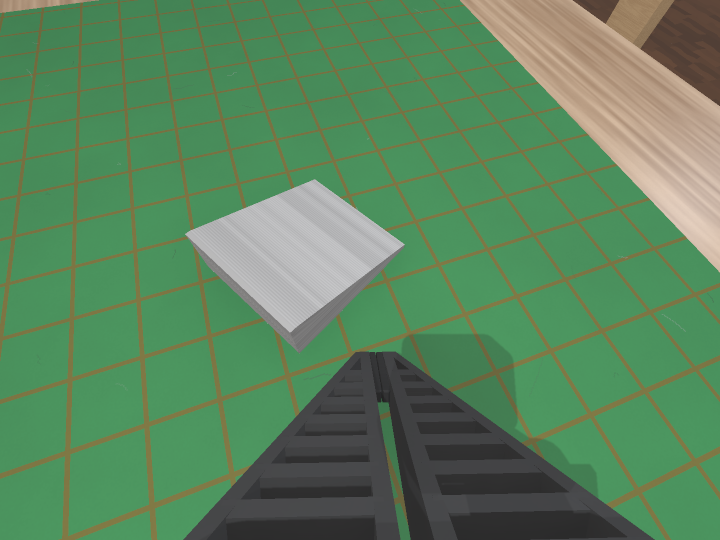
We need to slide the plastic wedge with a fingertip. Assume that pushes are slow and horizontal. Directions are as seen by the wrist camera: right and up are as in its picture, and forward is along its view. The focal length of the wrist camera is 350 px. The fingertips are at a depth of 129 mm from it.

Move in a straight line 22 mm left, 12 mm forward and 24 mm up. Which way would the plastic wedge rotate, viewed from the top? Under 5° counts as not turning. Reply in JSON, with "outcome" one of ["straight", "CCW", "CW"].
{"outcome": "straight"}

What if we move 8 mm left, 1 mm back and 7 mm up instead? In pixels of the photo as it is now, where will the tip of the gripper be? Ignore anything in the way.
(353, 338)
